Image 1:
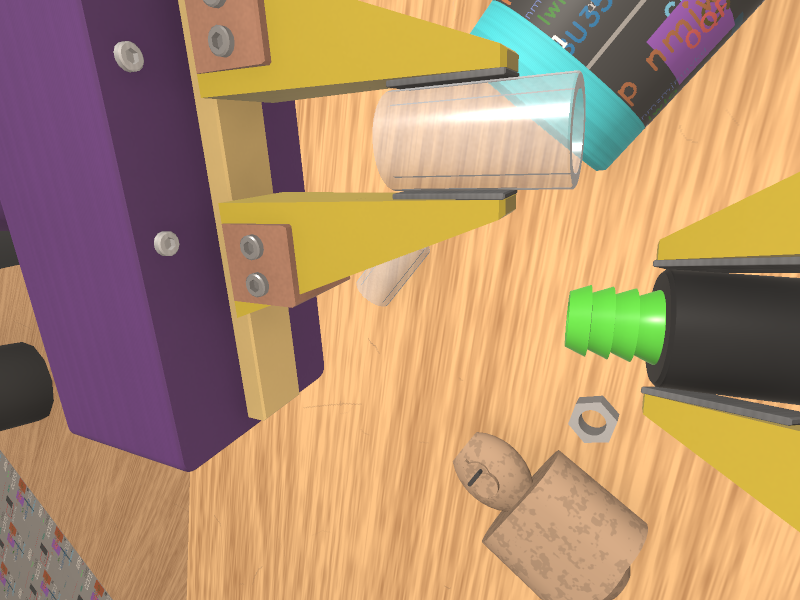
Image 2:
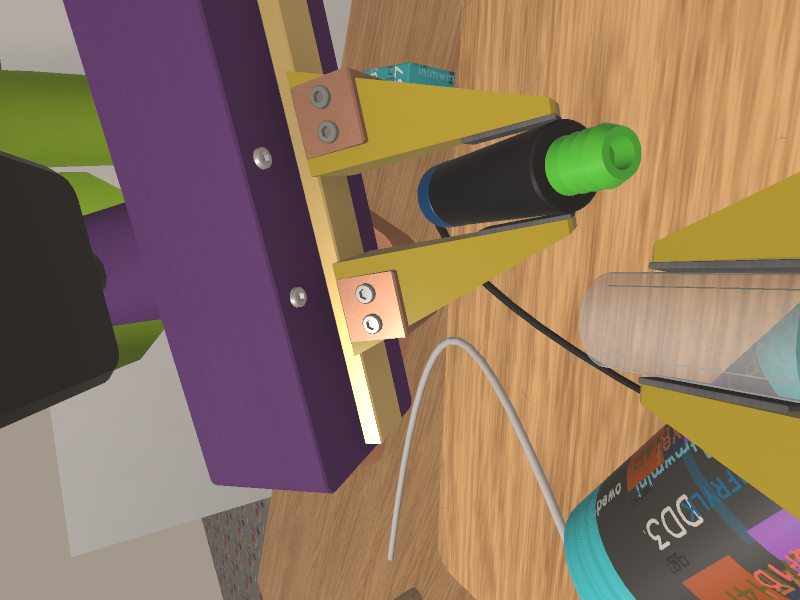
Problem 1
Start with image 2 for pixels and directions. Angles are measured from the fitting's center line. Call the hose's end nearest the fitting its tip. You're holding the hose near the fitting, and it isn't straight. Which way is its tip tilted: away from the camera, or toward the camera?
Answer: toward
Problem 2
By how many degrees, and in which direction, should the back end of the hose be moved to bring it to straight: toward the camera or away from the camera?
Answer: 8.9°, toward the camera
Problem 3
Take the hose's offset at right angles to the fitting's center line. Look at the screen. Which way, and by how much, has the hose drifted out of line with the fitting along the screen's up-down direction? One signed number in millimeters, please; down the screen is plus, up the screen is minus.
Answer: +31.7 mm
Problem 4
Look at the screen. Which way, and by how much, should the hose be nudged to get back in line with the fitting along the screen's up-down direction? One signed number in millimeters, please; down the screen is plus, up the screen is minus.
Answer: -31.7 mm
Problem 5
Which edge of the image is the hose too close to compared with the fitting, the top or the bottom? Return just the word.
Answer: bottom
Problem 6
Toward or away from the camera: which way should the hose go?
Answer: Away from the camera
